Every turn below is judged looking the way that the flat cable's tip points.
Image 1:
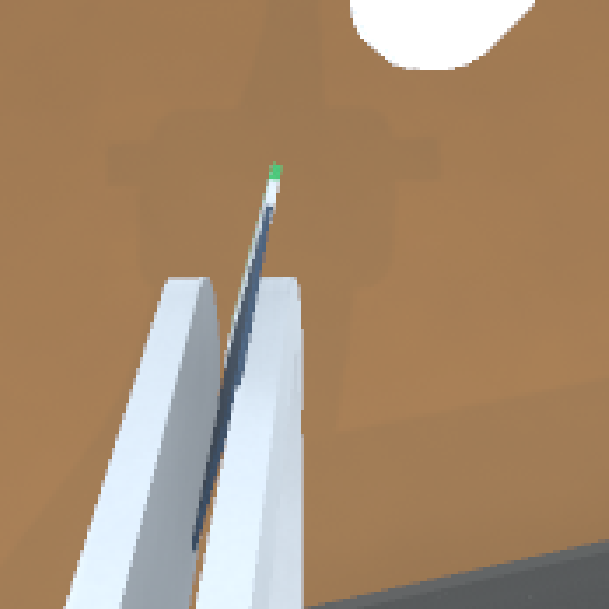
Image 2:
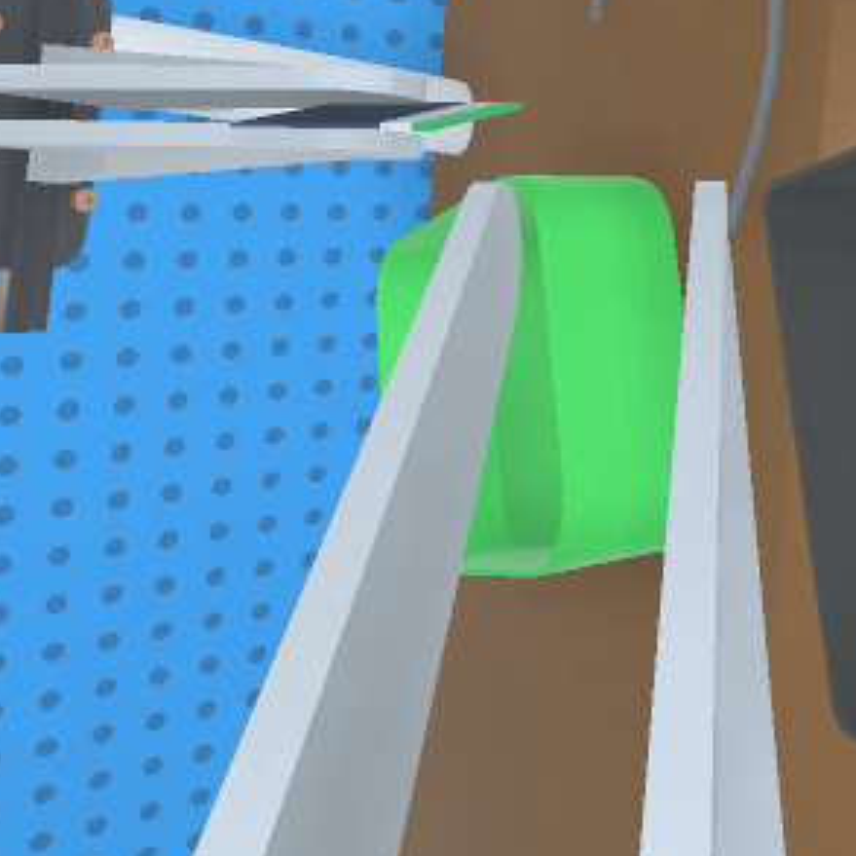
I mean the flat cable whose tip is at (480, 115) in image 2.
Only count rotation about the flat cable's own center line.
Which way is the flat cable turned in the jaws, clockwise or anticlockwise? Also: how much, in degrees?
clockwise, 16 degrees
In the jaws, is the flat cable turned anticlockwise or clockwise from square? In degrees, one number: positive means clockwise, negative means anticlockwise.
16
